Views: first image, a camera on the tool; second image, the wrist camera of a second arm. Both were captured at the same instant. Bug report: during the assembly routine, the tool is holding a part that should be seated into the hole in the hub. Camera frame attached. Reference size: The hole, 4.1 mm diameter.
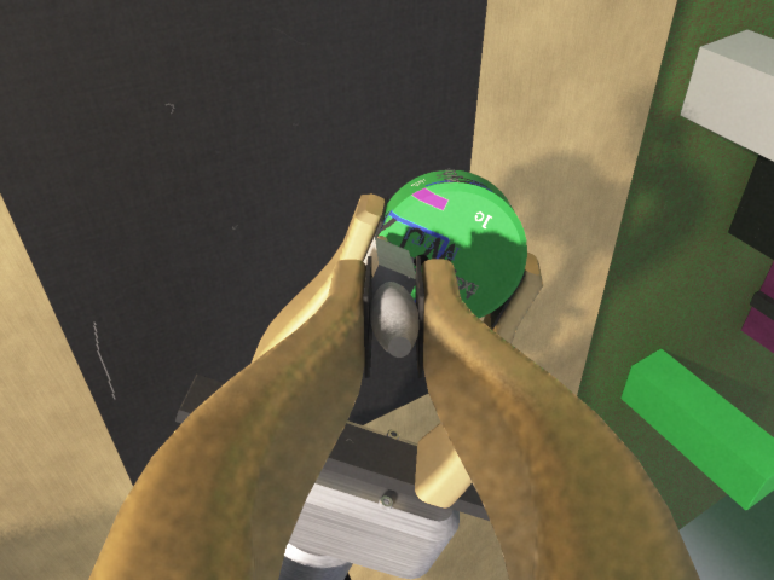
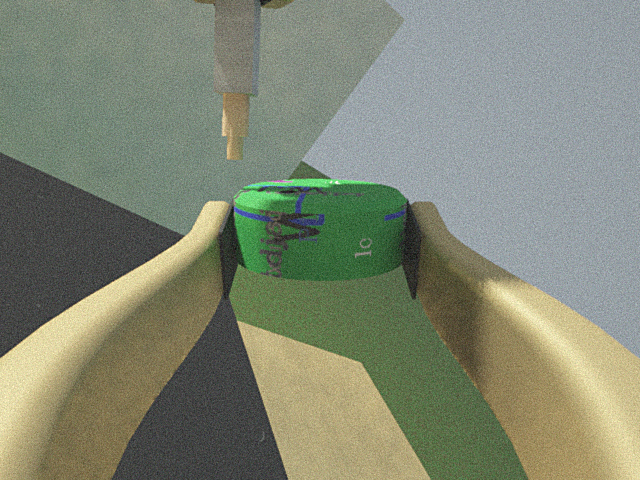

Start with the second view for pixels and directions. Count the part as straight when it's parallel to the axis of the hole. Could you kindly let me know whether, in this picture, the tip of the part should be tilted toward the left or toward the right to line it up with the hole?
The tip should be tilted toward the right.
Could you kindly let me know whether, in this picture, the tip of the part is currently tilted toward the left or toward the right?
The tip is tilted toward the left.
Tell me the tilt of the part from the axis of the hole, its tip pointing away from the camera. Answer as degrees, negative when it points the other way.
-4
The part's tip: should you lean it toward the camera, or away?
away
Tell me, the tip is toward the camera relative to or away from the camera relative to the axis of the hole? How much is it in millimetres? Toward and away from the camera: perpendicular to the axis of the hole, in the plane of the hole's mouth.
Away, 4.9 mm
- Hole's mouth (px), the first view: (421, 261)
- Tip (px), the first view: (381, 242)
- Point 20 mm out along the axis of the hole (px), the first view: (424, 291)
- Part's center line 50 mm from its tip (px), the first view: (394, 317)
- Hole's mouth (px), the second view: (288, 191)
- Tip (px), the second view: (234, 159)
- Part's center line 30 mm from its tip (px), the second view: (238, 25)
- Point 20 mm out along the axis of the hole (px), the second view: (288, 102)
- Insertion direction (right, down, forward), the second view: [-0.01, 0.97, 0.24]
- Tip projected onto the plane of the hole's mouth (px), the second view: (235, 188)
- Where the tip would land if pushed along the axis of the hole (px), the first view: (381, 233)
